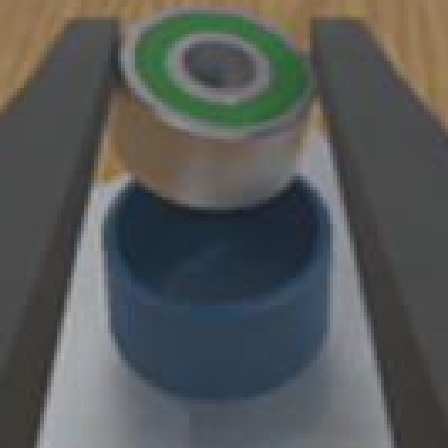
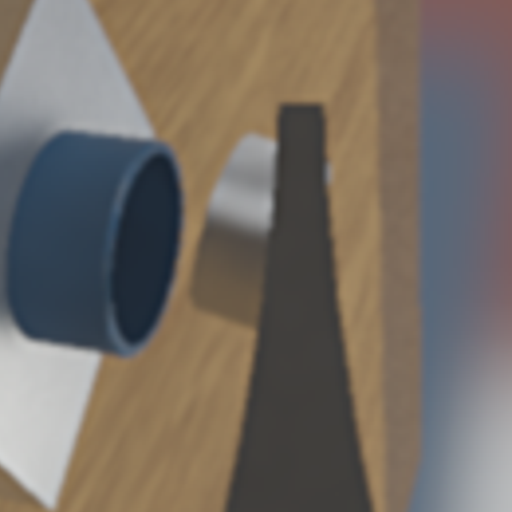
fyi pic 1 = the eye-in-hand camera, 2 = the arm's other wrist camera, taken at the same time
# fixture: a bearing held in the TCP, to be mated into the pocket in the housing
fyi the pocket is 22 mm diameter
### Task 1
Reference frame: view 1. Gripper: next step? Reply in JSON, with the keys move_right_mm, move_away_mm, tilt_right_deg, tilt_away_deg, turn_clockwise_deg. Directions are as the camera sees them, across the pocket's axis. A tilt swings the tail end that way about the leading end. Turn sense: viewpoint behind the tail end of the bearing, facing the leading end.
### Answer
{"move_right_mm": 0.9, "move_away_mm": -5.0, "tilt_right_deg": -10, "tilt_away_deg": 4, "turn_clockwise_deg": 0}
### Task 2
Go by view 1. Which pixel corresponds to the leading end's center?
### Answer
[205, 134]
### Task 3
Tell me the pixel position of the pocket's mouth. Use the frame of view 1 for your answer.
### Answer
[216, 223]
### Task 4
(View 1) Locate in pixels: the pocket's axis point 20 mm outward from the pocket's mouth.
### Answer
[212, 67]
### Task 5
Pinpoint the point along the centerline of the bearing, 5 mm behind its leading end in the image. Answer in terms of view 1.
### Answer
[212, 98]
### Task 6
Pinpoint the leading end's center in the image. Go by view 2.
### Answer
[225, 221]
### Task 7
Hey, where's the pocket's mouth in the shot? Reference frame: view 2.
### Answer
[148, 247]
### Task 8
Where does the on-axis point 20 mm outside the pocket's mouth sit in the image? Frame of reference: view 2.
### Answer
[315, 271]
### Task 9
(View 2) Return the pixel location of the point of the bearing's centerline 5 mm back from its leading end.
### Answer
[265, 234]
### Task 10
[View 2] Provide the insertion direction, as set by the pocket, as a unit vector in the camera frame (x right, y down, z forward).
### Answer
[-0.96, -0.06, 0.28]
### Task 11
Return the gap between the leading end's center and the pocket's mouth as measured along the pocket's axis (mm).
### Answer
7.9 mm
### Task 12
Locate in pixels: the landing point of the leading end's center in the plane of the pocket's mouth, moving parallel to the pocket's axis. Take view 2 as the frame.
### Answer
[162, 212]
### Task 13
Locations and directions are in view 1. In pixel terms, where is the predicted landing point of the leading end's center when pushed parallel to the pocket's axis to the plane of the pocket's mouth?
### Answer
[207, 191]
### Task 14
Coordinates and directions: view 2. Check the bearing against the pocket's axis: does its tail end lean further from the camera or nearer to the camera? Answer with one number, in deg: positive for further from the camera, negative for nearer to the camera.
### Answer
4
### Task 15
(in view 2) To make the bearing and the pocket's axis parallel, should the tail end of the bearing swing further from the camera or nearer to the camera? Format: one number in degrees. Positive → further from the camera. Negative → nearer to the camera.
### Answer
-4
